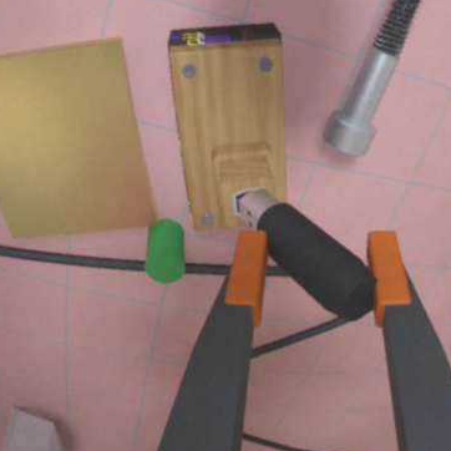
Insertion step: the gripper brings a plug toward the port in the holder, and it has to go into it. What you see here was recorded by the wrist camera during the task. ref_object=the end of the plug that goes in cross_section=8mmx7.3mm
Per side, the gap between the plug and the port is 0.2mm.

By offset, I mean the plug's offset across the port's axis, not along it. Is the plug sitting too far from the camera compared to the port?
No
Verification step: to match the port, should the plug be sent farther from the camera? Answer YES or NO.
YES
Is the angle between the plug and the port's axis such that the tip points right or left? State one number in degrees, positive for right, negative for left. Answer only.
-23
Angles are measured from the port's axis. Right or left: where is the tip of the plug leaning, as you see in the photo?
left
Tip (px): (251, 204)
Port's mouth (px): (249, 202)
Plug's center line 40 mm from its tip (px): (350, 290)
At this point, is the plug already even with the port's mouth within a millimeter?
No
